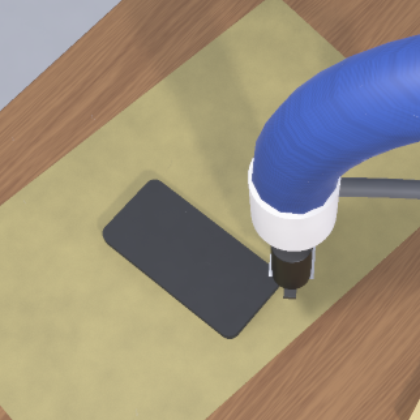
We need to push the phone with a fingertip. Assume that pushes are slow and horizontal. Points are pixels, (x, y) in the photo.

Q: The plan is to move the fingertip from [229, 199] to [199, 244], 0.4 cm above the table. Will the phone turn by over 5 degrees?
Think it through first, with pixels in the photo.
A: In the photo, it goes mostly down.
The center of mass is at [191, 257].
The push's line passes through the center of mass.
Pushing down, through the center of mass, slides it with almost no turn.
Answer: No
